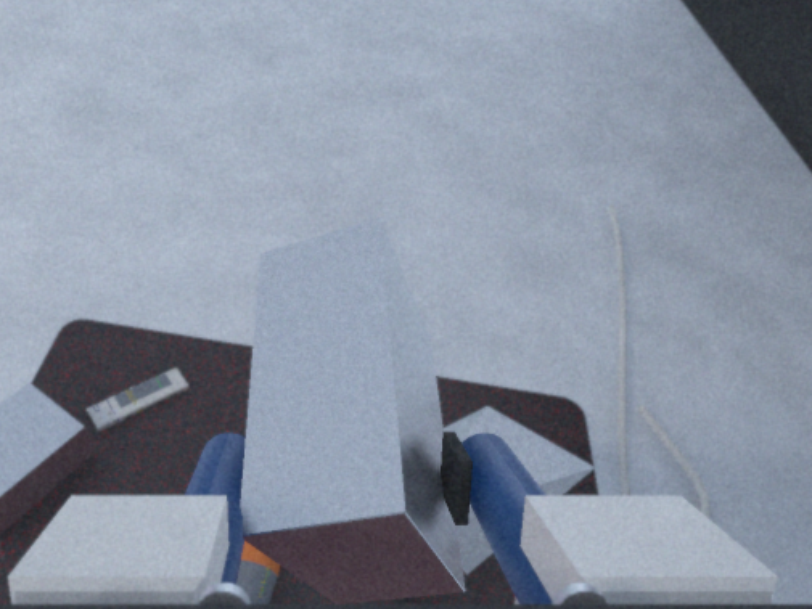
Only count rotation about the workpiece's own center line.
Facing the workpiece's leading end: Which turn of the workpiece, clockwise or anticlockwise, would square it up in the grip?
anticlockwise
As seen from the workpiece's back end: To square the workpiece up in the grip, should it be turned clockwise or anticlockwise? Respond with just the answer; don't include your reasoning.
clockwise
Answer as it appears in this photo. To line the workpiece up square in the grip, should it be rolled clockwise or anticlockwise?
clockwise
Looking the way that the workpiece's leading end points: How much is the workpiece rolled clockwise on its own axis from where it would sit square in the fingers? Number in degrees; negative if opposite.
-22.5
